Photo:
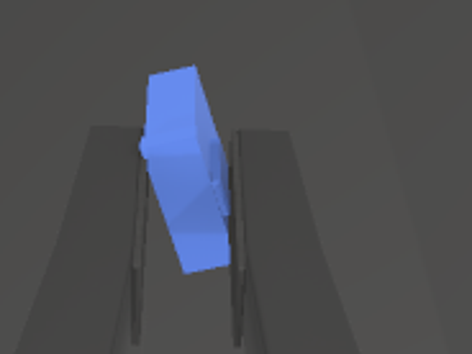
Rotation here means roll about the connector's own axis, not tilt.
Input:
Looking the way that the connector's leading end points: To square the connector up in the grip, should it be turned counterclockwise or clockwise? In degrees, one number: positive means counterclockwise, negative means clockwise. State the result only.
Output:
-17
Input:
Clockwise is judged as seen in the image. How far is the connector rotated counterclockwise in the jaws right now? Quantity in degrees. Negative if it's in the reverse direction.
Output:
17
